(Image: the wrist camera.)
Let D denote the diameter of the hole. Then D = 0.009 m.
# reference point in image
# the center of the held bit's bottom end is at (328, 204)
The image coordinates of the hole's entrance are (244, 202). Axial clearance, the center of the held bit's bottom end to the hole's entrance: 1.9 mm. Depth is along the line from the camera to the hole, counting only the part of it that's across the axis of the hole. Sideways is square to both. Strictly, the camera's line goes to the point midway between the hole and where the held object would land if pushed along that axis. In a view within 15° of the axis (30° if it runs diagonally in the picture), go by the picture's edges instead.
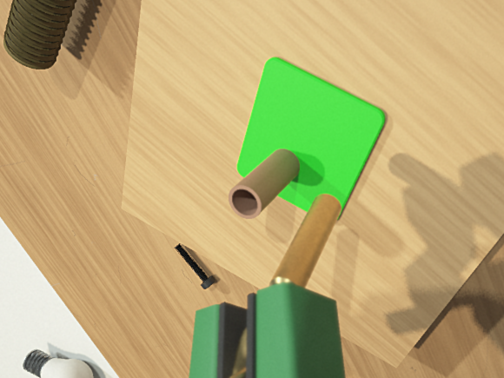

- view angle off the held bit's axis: 40.3°
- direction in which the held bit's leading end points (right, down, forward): [0.37, -0.68, 0.63]
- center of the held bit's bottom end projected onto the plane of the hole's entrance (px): (330, 201)
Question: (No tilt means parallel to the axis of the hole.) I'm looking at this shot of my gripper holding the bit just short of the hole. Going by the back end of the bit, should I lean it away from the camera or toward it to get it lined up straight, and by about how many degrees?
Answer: Toward the camera, 4.6°
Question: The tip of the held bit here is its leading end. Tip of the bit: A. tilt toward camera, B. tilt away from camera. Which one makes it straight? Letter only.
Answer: B
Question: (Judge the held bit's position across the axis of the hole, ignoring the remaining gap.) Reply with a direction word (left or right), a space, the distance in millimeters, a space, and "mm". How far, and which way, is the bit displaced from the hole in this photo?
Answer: right 18.1 mm
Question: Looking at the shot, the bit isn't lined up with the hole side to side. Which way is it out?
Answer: Right
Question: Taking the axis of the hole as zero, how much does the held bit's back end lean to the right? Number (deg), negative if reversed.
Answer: 8.3
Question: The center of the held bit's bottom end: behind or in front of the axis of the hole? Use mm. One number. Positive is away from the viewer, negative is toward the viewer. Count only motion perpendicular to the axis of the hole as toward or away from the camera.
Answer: -21.8
